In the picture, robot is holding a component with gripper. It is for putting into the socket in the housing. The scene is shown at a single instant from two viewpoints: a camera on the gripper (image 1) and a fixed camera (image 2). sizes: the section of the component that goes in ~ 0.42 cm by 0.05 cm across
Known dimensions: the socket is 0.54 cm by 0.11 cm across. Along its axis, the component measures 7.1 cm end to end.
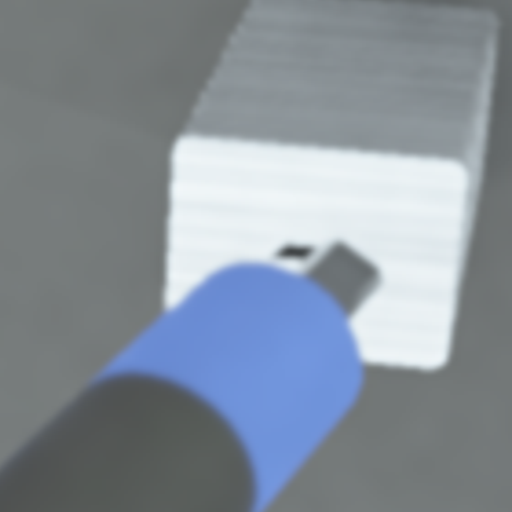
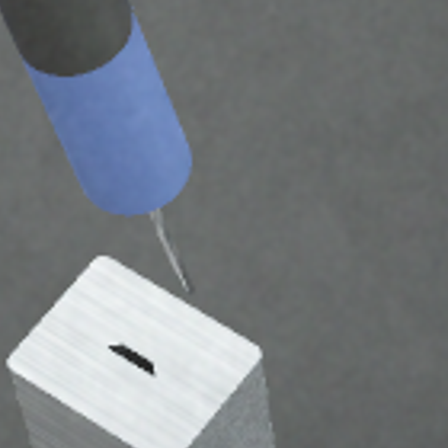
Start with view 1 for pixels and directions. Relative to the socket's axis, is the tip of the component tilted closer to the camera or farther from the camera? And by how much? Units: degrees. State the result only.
Closer, 3°
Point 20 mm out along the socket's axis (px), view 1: (269, 380)
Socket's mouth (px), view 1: (311, 253)
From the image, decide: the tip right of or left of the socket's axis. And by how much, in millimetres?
Right, 3 mm
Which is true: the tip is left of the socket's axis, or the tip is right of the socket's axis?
Right
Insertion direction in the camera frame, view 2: [0.06, 0.59, 0.81]
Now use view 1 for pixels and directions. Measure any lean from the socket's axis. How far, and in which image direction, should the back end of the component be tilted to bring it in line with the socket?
12° to the right
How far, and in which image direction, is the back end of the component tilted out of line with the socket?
12° to the left
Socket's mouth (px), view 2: (134, 357)
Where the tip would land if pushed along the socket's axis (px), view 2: (196, 344)
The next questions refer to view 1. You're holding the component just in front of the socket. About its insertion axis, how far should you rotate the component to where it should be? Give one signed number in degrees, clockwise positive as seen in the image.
-28°
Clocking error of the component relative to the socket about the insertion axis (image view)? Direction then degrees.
CW 28 deg
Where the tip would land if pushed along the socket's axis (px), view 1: (375, 197)
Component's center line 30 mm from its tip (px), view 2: (75, 30)
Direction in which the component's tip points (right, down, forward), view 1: [0.41, -0.45, 0.79]
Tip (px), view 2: (184, 279)
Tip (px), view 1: (358, 256)
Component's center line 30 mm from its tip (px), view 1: (163, 461)
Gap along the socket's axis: 10 mm
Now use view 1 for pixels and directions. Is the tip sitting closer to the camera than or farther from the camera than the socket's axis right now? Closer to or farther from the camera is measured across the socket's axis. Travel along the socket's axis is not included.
Closer
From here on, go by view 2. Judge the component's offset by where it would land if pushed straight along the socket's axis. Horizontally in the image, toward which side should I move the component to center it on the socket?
The left.
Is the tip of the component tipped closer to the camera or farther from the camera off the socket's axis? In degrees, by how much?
Closer, 9°
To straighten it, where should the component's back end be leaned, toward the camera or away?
It should be leaned toward the camera.
